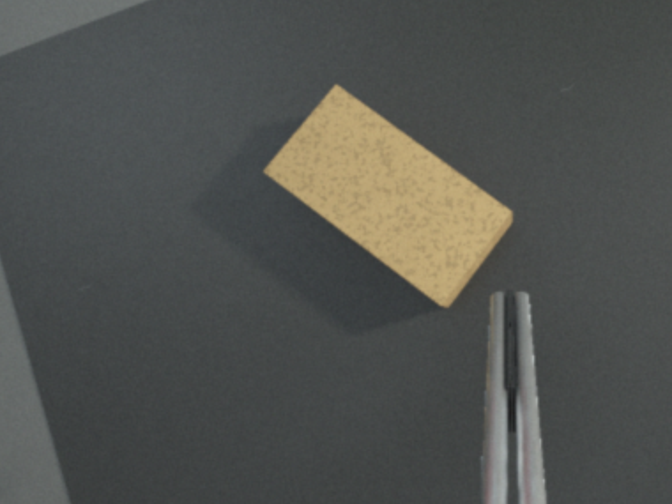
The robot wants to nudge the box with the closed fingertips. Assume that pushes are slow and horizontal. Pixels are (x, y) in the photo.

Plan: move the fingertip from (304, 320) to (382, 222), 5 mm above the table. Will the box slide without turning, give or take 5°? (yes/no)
yes
